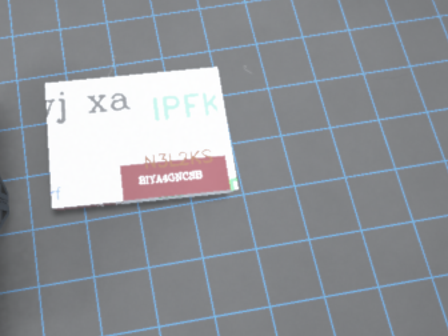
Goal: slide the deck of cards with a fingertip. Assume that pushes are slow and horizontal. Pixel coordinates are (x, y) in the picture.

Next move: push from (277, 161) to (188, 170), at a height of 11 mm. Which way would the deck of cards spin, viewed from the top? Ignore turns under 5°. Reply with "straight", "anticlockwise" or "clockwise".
clockwise
